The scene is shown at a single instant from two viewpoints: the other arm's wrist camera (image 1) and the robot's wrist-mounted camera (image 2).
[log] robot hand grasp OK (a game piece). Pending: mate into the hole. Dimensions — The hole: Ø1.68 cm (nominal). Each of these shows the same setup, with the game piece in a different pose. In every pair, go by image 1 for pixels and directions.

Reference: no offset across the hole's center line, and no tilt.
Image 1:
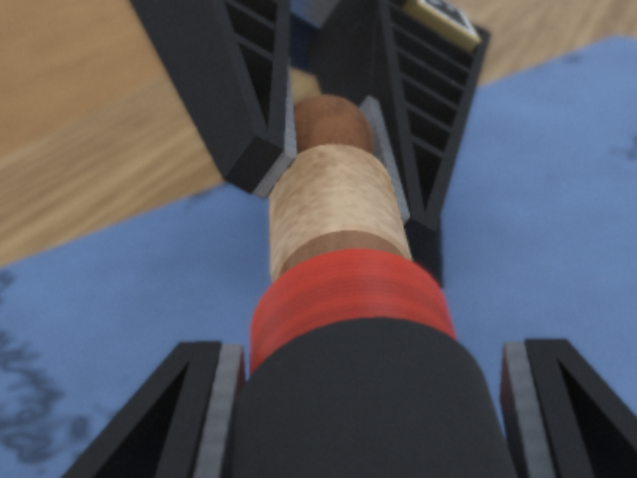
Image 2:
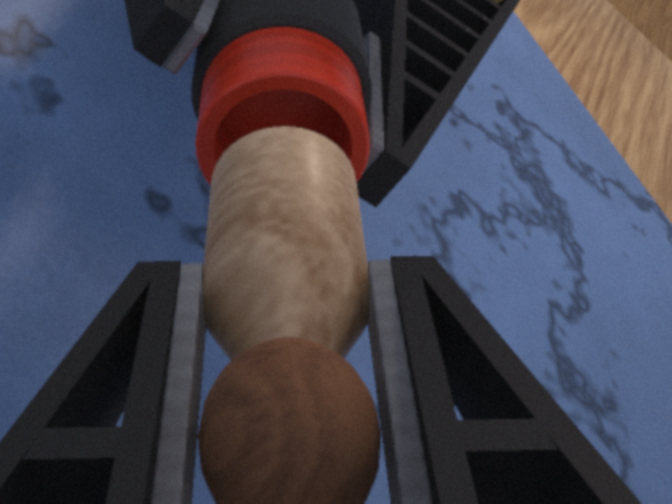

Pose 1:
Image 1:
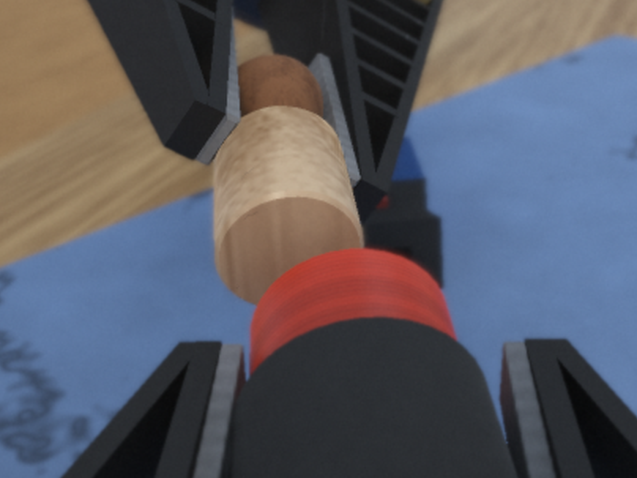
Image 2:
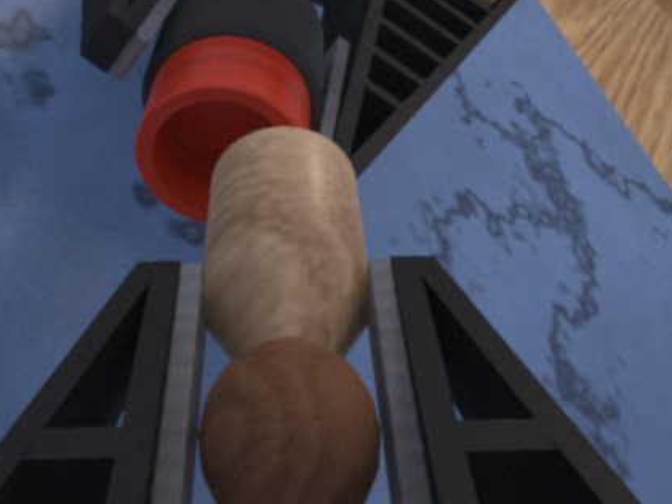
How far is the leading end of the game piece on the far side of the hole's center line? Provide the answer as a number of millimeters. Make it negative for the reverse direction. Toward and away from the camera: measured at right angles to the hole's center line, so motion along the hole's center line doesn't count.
-5.9
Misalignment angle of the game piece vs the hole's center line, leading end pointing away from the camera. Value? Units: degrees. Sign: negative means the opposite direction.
3
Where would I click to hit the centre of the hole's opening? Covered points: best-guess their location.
(350, 329)
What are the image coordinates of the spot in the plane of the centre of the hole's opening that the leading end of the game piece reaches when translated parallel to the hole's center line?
(292, 291)

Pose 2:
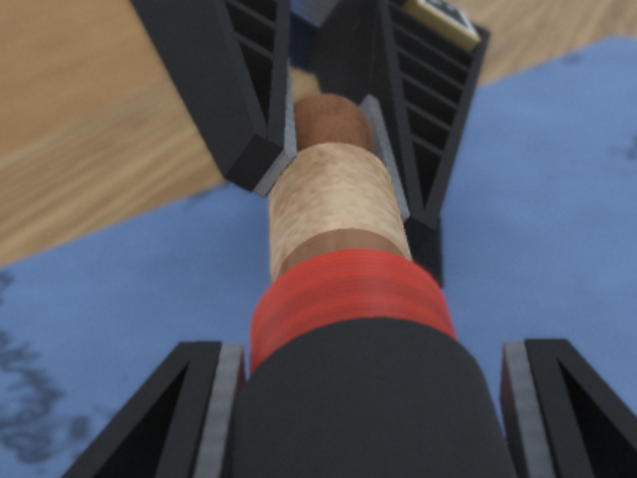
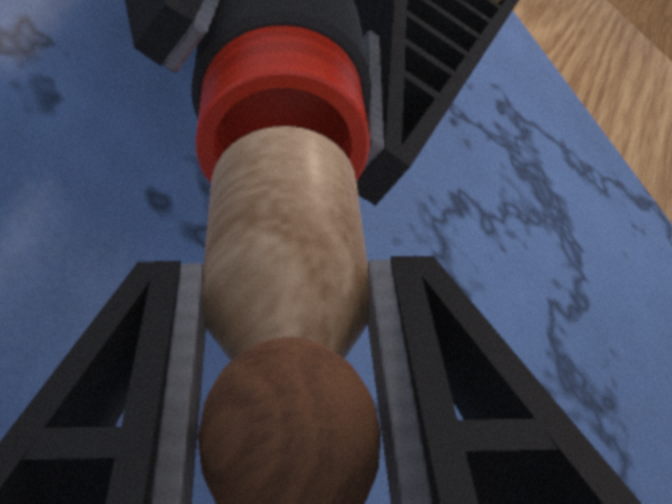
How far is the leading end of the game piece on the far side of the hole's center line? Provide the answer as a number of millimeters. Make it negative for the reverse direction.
0.0
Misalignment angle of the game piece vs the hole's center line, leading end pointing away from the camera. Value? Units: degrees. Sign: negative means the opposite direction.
0
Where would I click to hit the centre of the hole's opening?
(350, 329)
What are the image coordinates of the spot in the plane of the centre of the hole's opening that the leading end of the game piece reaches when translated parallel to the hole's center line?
(350, 328)

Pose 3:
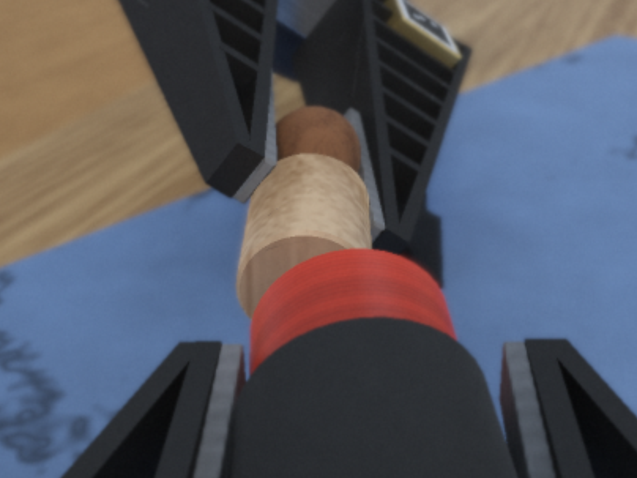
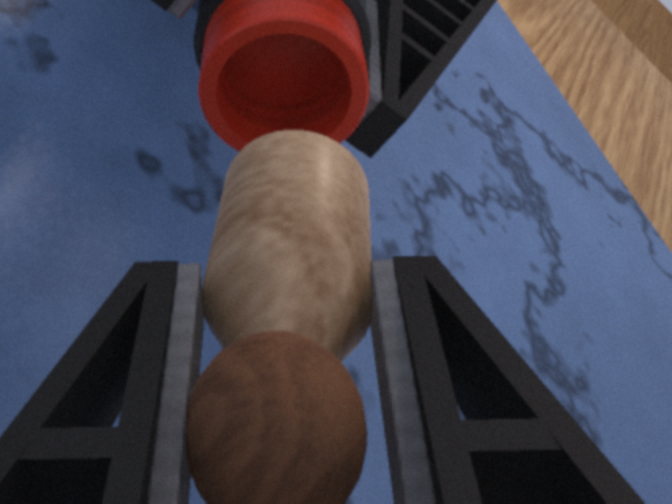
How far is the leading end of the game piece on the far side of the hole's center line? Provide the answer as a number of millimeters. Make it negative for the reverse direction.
3.4
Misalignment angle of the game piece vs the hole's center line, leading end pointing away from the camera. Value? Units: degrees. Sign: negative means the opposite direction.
-1
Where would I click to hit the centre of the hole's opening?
(350, 329)
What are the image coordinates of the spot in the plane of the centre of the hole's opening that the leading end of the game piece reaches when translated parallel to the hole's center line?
(310, 359)

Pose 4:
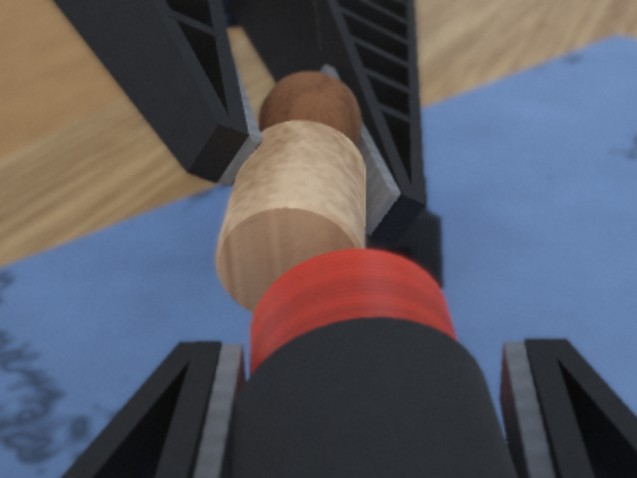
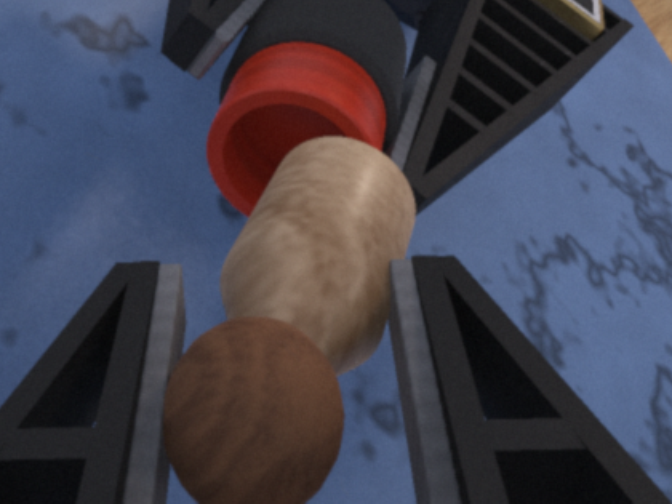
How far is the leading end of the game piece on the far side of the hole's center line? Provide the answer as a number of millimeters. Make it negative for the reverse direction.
-4.6
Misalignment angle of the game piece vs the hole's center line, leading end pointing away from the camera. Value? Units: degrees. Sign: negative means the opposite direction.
0
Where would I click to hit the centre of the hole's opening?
(350, 329)
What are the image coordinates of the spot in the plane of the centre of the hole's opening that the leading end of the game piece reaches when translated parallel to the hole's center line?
(291, 301)
